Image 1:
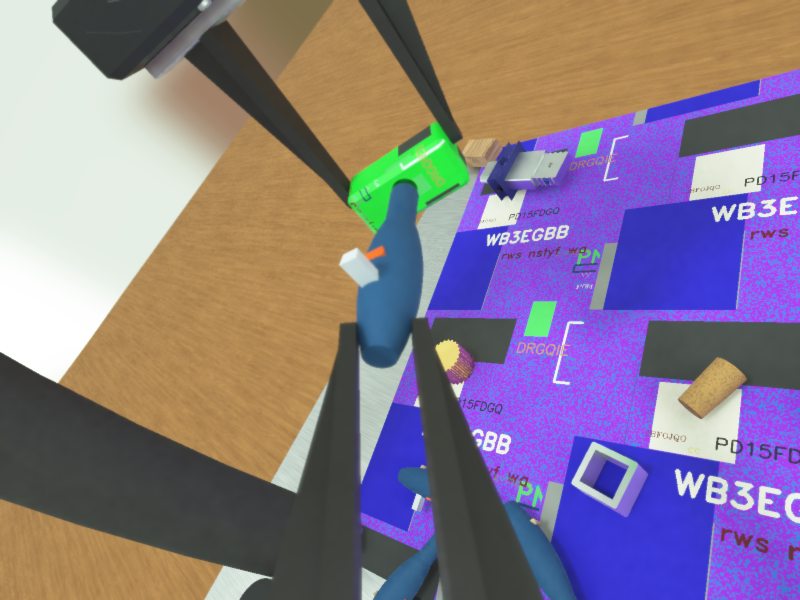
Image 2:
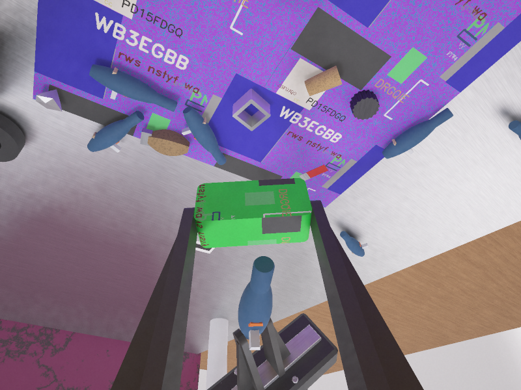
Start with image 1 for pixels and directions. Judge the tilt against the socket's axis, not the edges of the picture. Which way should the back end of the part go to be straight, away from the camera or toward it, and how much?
Toward the camera, 5 degrees.
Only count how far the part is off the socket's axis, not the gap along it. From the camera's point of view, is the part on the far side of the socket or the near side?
The near side
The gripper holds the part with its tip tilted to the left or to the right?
The tip is tilted to the right.
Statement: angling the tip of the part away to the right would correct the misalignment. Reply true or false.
false
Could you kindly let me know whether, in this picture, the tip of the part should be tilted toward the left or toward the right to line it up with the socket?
The tip should be tilted toward the left.
